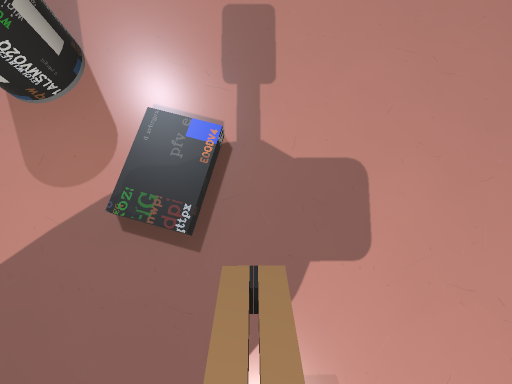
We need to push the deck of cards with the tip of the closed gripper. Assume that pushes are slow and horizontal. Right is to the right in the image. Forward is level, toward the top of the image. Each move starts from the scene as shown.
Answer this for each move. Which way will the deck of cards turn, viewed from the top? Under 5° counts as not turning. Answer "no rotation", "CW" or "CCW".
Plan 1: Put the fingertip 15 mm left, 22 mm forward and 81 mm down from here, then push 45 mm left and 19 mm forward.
CW
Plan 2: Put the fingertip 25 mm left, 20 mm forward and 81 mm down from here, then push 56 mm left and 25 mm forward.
CW
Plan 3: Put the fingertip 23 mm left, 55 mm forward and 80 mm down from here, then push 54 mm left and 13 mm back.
CW
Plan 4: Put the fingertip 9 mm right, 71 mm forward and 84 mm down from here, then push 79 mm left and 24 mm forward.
CCW
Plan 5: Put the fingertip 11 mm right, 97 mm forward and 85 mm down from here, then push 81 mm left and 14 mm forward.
CCW
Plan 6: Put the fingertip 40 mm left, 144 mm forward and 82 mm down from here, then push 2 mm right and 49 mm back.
CW
